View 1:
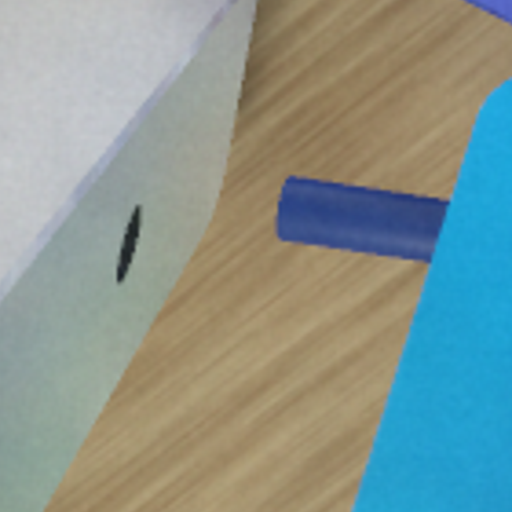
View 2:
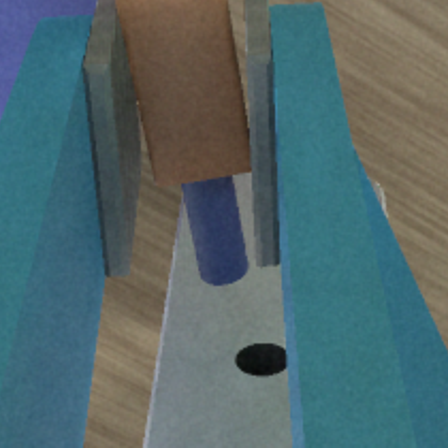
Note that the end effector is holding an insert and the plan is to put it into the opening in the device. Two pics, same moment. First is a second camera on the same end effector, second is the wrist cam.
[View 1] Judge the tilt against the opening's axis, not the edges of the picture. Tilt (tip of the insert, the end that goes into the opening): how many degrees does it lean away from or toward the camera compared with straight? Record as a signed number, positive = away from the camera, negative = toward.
6°

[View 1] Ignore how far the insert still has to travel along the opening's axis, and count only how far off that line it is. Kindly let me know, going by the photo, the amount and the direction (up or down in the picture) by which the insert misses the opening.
Up, 4 mm

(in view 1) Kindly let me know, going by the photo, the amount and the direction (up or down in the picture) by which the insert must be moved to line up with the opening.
Down, 4 mm

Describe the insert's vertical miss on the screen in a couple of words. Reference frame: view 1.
Too far up

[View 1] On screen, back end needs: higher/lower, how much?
Lower, 2°

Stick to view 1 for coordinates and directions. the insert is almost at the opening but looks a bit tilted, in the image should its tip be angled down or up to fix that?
its tip should be angled up.
